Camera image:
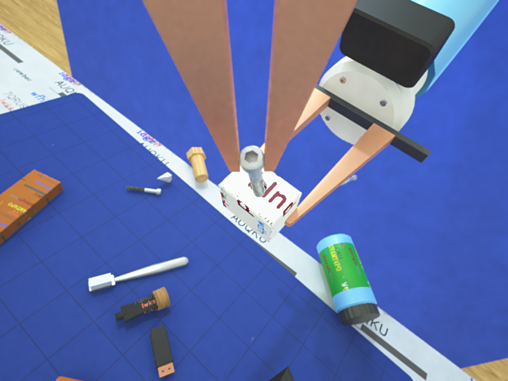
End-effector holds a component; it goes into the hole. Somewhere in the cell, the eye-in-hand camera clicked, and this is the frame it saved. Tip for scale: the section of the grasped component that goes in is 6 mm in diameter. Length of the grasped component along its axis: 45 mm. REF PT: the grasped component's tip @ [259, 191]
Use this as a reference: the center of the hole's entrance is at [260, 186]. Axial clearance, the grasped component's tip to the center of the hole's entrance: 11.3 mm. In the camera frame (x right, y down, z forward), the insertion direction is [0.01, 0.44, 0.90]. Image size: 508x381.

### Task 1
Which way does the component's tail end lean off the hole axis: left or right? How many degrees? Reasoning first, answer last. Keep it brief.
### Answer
Tip at [259, 191]
30 mm back along its center line: [254, 171]
If it were straight, that would be at [260, 159]
The difference has a component of 5.3 px left
At about 2.44 px/mm, that's 5.3 / 2.44 = 2.2 mm
Its tail end leans asin(2.2 / 30) = 4° that way, so its tip points right
Answer: 4 degrees left
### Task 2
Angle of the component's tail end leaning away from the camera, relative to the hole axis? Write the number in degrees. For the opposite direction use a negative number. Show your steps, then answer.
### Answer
If it were straight, the component would be seen about 27° from end-on
It's seen about 17° from end-on
Its tail end leans 27 - 17 = 10° toward the camera, so its tip points away from the camera
Answer: -10
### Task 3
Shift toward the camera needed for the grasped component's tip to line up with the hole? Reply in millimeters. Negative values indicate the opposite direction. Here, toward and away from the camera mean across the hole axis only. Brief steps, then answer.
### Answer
Tip at [259, 191], hole at [260, 186]
Gap along the axis ≈ 11.3 mm
Pushed straight in, it lands at [258, 201]
Its miss has a component of 14.9 px toward the camera
Scale that way ≈ 1.64 px/mm
Offset = 14.9 / 1.64 = 9.1 mm
Answer: -9.1
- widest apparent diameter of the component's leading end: 11 px
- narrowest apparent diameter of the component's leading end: 11 px
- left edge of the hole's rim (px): [253, 186]
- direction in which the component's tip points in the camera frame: [0.09, 0.27, 0.96]
